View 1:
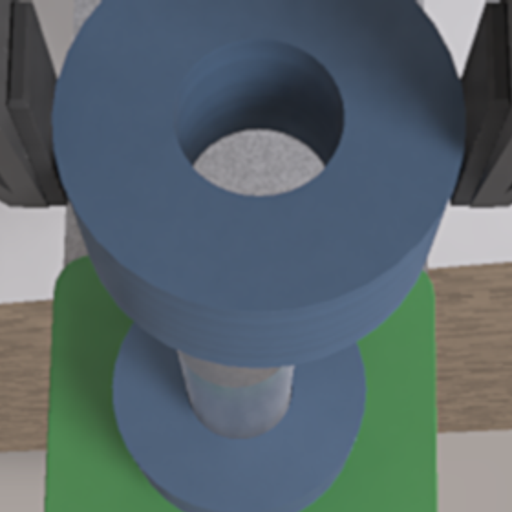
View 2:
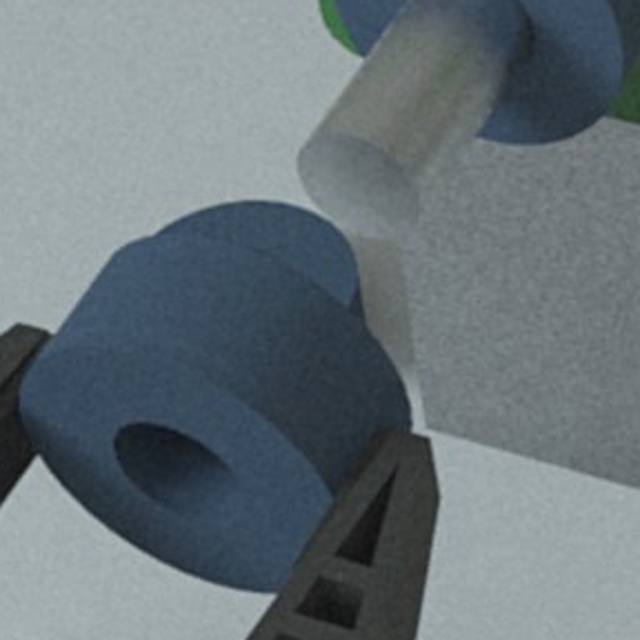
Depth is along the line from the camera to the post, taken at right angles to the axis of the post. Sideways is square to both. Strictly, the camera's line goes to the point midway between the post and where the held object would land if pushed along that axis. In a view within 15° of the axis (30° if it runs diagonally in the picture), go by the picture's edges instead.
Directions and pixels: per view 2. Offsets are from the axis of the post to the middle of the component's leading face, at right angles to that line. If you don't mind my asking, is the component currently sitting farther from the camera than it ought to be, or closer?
farther

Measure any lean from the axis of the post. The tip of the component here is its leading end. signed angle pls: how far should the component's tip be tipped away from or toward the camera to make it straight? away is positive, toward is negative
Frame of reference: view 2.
+2°
